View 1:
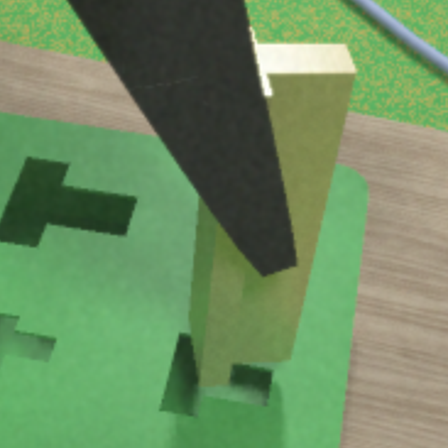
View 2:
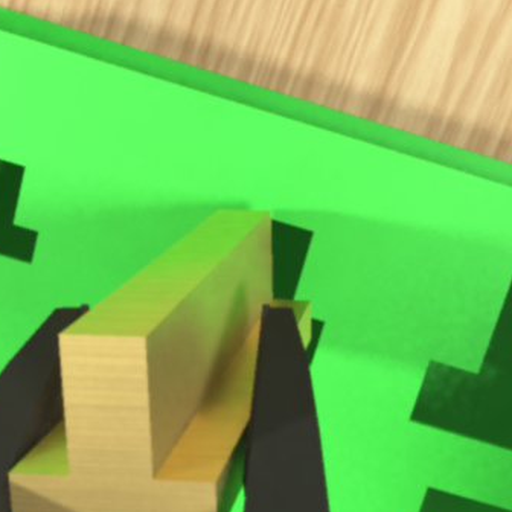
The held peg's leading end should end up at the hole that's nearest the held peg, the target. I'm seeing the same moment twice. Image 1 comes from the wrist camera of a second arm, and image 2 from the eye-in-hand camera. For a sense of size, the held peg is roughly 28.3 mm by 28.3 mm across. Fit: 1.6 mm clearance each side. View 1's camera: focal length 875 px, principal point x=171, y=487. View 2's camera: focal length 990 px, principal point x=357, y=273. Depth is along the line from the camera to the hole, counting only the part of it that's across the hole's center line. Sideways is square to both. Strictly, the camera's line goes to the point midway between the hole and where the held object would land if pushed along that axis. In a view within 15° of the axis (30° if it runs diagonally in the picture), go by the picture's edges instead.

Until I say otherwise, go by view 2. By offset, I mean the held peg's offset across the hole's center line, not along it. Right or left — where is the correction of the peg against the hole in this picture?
Right
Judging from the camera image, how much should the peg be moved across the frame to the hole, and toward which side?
4.9 mm toward the right
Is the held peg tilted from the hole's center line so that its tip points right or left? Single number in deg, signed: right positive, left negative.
4
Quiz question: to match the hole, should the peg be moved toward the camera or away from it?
Away from it
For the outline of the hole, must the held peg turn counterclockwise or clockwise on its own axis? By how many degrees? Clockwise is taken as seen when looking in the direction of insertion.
Clockwise, 17°
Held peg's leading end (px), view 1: x=240, y=349
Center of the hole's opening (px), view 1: x=219, y=379
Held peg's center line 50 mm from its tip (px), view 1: x=262, y=209
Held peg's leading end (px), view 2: x=246, y=273
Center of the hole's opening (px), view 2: x=264, y=286
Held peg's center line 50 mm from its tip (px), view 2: x=186, y=345
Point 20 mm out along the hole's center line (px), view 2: x=253, y=312
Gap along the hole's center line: 10.3 mm
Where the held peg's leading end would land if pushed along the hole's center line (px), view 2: x=252, y=261
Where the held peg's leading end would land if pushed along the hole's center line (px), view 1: x=237, y=371
